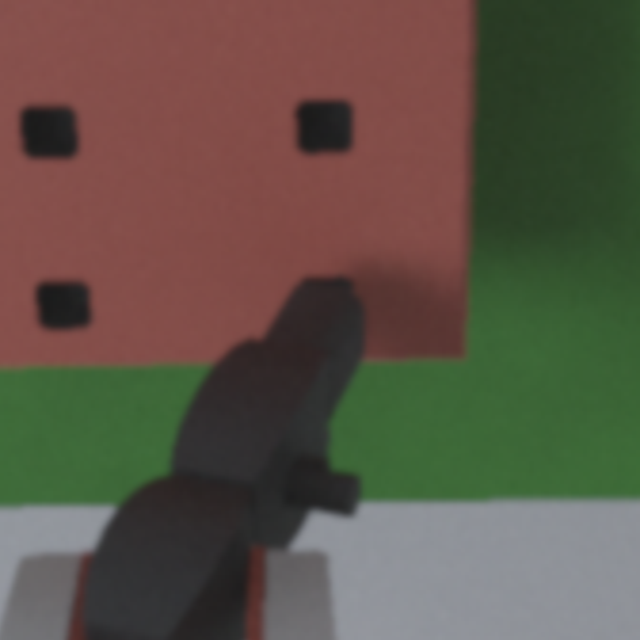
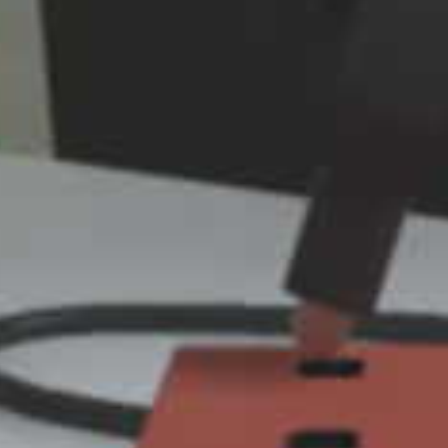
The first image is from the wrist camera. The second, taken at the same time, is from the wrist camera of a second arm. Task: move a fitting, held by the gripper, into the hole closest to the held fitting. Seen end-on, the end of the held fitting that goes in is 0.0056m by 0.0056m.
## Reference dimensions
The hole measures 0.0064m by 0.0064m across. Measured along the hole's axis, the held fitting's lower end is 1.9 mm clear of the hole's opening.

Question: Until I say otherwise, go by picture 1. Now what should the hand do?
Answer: Swing the fitting's tail end 19.4° right and 6.7° towards the camera, pivoting on its tip. Move the fitting 2 mm left and 1 mm away from the camera. Then slide it straight in.
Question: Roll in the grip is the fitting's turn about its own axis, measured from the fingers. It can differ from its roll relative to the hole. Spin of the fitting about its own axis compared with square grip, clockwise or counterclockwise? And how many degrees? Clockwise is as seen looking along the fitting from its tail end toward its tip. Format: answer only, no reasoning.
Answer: 1.2° counterclockwise
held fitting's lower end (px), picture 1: [342, 297]
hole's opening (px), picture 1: [326, 301]
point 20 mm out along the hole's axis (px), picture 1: [329, 385]
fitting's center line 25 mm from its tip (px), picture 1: [270, 424]
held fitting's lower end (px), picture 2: [310, 354]
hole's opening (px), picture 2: [331, 368]
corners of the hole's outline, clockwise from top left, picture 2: [300, 358], [363, 358], [362, 377], [297, 378]
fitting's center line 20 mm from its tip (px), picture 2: [372, 157]
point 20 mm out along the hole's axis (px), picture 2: [323, 166]
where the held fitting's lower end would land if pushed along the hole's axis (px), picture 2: [311, 372]
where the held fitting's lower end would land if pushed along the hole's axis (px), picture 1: [342, 290]
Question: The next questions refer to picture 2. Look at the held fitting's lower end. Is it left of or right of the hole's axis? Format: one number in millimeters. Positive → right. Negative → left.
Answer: -2
